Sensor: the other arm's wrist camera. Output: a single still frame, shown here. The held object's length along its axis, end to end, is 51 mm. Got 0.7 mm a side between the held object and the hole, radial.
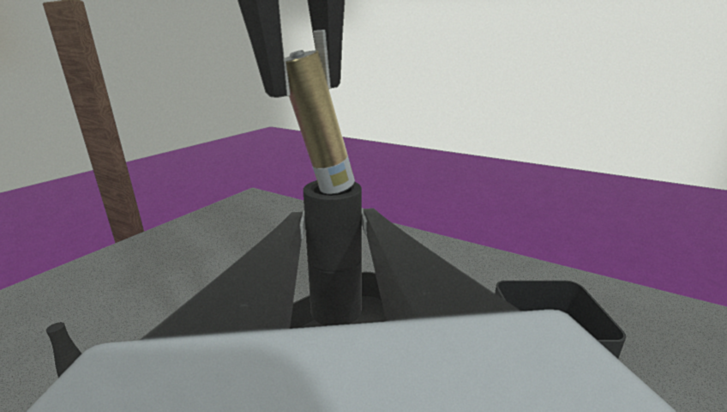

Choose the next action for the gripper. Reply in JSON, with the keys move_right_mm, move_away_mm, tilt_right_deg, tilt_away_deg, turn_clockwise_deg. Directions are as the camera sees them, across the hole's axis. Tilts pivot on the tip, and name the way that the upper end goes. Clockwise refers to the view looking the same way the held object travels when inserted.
{"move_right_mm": -2.0, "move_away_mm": 2.2, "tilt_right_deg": 14, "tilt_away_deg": 6, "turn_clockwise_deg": 0}
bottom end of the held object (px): [337, 185]
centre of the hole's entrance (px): [332, 187]
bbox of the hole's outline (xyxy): [313, 181, 351, 194]
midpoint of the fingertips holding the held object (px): [305, 92]
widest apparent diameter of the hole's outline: 38 px
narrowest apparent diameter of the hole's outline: 13 px
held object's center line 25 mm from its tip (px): [319, 126]
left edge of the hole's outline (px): [313, 187]
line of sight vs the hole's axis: 70 degrees
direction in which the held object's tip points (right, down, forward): [0.23, 0.84, 0.50]
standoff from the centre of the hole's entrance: 0.18 cm
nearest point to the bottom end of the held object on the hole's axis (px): [332, 183]
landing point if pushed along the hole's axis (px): [337, 189]
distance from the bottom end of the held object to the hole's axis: 0.30 cm
